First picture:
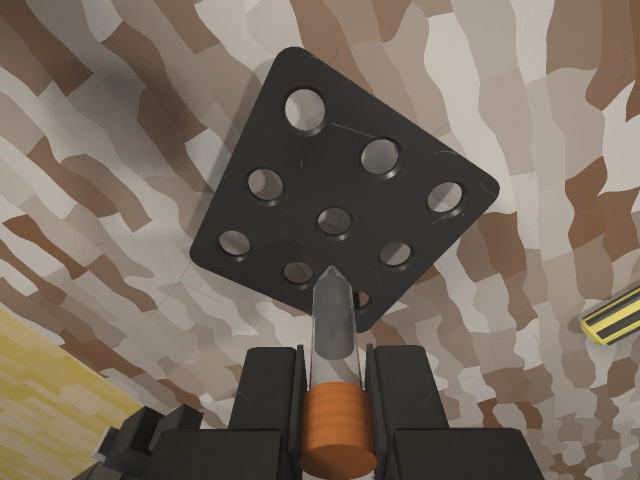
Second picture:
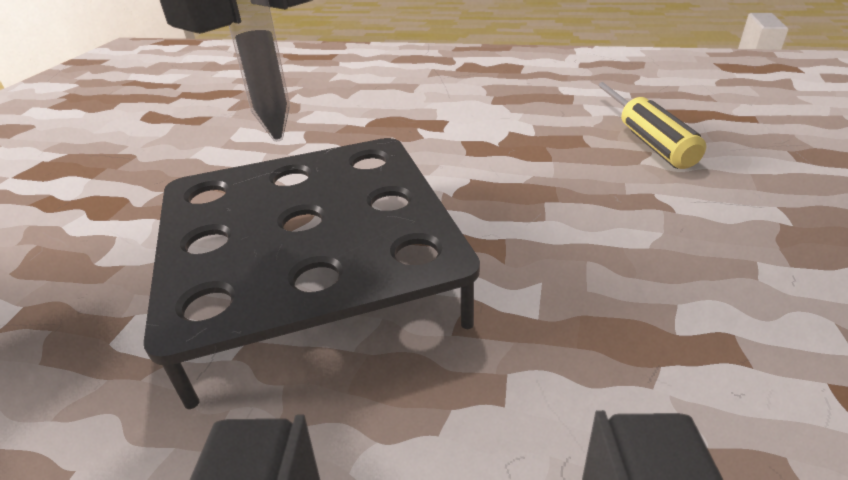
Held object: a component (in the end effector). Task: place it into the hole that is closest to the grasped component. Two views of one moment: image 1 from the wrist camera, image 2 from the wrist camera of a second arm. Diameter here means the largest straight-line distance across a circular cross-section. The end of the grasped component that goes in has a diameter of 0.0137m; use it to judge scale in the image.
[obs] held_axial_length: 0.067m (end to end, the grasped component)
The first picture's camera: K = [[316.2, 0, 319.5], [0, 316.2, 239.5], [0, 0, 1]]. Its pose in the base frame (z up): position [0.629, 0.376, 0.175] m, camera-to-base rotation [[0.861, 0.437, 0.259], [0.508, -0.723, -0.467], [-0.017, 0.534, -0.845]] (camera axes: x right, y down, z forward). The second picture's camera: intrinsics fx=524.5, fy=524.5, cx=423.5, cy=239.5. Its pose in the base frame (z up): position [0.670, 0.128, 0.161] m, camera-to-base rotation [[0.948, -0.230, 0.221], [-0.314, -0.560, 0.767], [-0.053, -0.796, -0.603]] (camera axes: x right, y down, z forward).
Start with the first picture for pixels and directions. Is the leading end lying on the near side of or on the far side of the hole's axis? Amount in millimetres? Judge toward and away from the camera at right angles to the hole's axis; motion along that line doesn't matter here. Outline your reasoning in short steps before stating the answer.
The first picture: leading end at (331, 269), hole at (334, 224)
The second picture: leading end at (278, 139), hole at (301, 217)
Let g be the gap along the axis, d the offset away from the first picture's camera, and s the offset to the right in the first picture
s ≈ -1.8 mm
In the first picture it looks 17.3 mm out along the axis: 0.49 g + 0.87 d + 0.01 s = 17.3
In the second picture it looks 29.4 mm out along the axis: 0.84 g - 0.45 d + 0.3 s = 29.4
Solving: g = 35.6 mm, d = -0.1 mm
=> 0.1 mm to the near side
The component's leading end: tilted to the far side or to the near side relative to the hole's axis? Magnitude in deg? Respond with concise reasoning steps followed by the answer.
Leading end at (331, 269)
50 mm back along its center line: (335, 389)
If it were straight, that would be at (334, 388)
The difference has a component of 0.4 px to the far side
At about 2.32 px/mm, that's 0.4 / 2.32 = 0.2 mm
Its rear end leans asin(0.2 / 50) = 0° that way
=> 0°
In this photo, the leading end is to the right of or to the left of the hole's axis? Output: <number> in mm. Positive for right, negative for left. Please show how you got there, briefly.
Leading end at (331, 269), hole at (334, 224)
Gap along the axis ≈ 35.5 mm
Pushed straight in, it lands at (330, 224)
Its miss has a component of 3.8 px left
Scale that way ≈ 2.07 px/mm
Offset = 3.8 / 2.07 = 1.8 mm
=> -1.8
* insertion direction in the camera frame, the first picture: [0.02, -0.53, 0.85]
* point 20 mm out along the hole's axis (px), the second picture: (291, 174)
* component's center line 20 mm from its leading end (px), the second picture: (265, 86)
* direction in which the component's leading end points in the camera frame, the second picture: [0.05, 0.80, 0.60]
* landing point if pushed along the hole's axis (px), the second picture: (297, 219)
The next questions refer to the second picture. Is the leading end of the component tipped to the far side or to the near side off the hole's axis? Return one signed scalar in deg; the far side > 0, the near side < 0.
0
